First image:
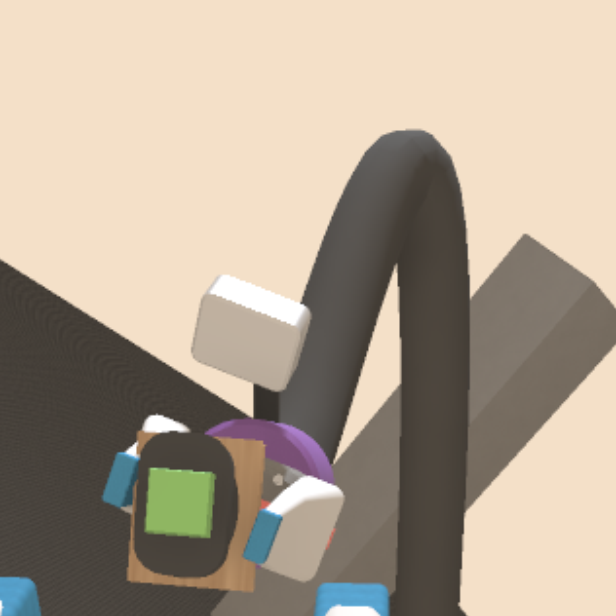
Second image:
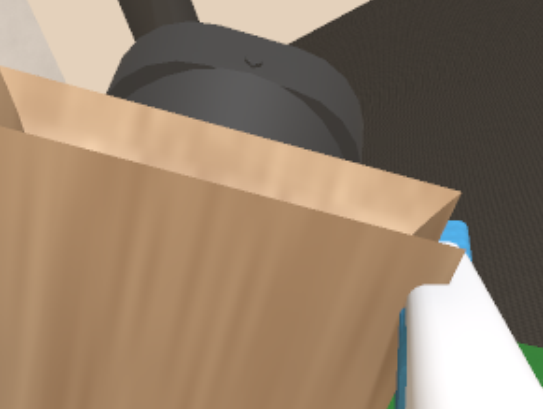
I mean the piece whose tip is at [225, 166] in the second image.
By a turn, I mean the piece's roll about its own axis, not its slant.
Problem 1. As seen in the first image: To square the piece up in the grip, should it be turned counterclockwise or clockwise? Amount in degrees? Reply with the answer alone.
clockwise, 17 degrees
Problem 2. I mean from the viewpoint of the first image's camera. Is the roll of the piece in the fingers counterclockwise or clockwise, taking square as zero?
counterclockwise
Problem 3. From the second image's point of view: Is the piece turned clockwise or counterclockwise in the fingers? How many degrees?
clockwise, 17 degrees
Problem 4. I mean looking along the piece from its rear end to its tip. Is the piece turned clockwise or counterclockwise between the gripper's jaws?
clockwise
